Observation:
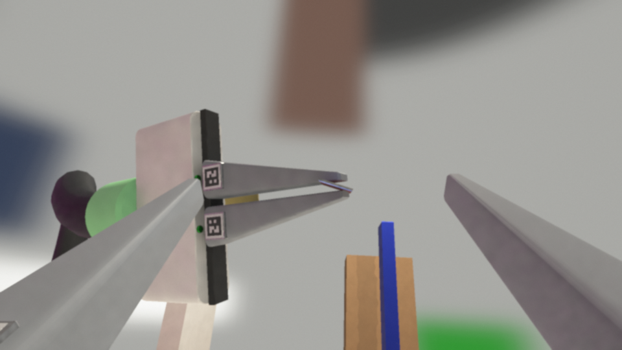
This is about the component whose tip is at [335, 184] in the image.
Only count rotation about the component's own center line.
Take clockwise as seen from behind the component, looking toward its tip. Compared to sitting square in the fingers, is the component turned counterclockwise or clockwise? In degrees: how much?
Counterclockwise, 23.3 degrees
